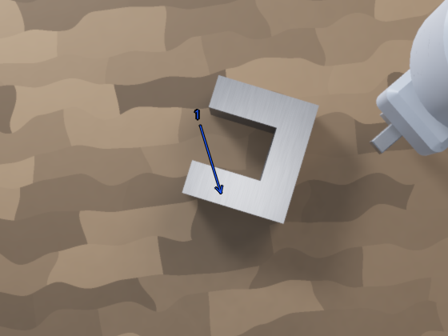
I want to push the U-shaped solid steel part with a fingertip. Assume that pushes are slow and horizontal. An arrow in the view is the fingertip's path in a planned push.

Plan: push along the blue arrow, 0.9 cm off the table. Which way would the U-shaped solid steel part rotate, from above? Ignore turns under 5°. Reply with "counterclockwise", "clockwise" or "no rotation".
counterclockwise
